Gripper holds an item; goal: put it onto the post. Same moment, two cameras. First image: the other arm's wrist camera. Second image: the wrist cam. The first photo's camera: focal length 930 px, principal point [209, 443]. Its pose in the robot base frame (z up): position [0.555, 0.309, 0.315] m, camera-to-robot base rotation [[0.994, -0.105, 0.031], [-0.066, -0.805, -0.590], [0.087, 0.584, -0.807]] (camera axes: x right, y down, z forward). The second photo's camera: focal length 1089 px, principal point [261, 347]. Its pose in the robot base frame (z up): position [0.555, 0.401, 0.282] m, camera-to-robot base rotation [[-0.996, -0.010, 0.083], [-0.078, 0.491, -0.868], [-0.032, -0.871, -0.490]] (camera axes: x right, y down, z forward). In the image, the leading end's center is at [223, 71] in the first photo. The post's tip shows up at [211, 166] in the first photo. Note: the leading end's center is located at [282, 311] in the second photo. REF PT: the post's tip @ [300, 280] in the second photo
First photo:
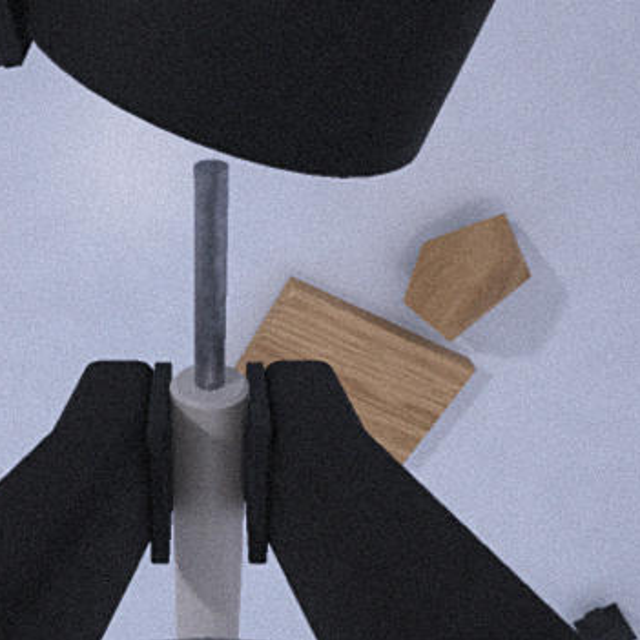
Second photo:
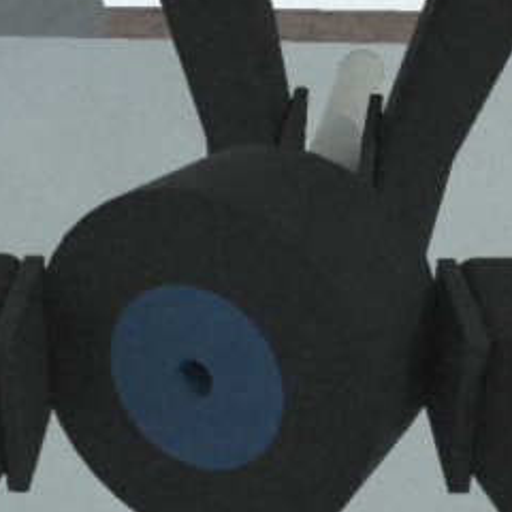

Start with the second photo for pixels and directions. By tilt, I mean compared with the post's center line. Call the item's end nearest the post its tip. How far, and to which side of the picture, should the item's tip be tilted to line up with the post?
19° to the left
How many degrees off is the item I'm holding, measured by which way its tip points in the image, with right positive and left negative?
19°
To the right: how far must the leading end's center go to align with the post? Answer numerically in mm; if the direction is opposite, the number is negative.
+1.0
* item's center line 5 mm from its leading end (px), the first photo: [240, 20]
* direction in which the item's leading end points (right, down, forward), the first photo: [-0.32, 0.72, 0.61]
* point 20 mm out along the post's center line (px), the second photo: [279, 352]
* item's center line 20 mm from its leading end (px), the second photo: [199, 374]
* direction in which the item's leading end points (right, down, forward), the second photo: [0.45, -0.36, 0.82]
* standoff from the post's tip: 9.4 mm
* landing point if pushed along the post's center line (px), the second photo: [291, 280]
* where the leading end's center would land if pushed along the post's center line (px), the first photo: [221, 165]
